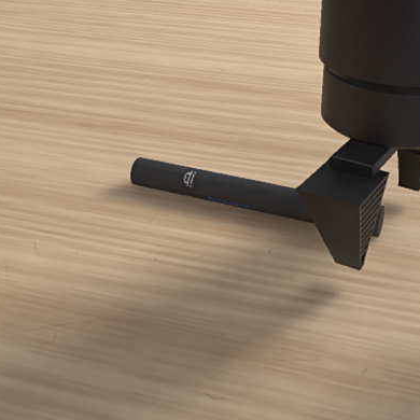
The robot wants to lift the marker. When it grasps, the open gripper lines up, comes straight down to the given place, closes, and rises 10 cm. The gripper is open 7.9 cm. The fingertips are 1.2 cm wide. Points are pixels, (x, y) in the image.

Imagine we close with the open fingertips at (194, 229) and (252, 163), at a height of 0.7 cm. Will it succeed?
Yes.
